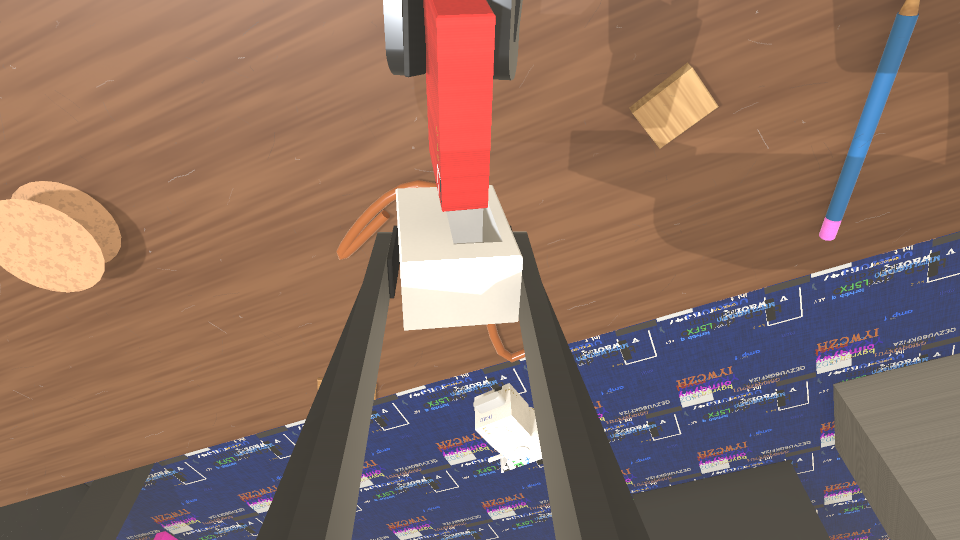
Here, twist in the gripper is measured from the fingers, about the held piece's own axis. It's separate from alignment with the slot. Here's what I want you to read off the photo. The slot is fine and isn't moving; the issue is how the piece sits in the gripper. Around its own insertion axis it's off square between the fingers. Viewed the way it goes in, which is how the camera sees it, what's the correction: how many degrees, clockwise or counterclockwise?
22 degrees clockwise
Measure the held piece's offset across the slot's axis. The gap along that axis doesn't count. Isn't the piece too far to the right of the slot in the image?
No
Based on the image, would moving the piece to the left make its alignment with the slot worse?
Yes
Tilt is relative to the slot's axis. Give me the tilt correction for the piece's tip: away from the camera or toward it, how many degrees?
Toward the camera, 10°
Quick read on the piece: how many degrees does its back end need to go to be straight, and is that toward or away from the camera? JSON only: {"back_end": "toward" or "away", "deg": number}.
{"back_end": "away", "deg": 10}
